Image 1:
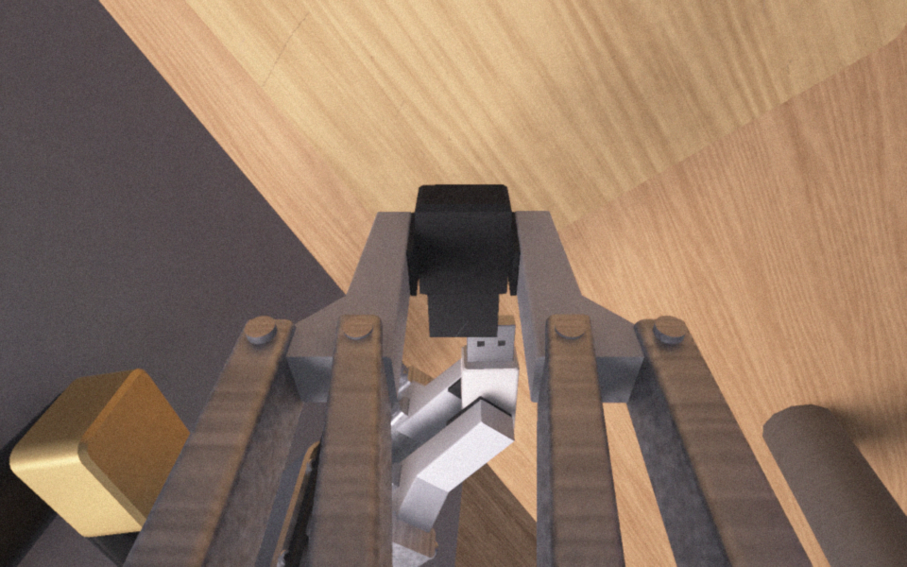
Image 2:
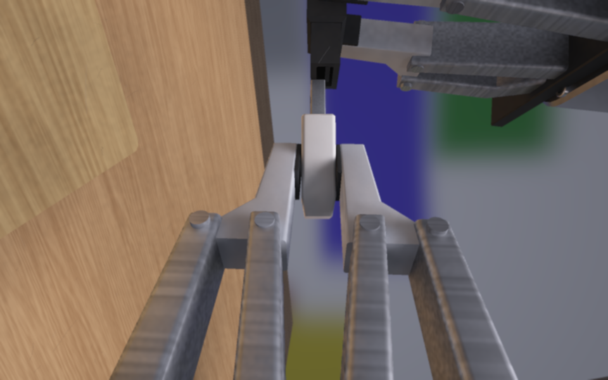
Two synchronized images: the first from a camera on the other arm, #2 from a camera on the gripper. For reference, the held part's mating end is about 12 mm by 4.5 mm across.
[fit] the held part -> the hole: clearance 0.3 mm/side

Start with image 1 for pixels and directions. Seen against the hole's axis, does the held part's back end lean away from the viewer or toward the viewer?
toward
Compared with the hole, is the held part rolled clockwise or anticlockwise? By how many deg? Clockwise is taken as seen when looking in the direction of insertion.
2.0° clockwise
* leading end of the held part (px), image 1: [491, 320]
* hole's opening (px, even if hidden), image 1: [463, 325]
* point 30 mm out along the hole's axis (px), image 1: [463, 406]
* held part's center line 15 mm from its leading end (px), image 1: [489, 364]
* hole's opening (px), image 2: [324, 77]
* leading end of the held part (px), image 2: [317, 87]
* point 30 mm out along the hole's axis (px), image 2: [322, 170]
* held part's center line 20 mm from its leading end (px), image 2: [317, 145]
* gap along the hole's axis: 0.2 mm
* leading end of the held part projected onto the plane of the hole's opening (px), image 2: [317, 87]
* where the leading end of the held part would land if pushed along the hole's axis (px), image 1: [491, 319]
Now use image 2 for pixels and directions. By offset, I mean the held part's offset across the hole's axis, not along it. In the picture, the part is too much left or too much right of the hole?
Too much left
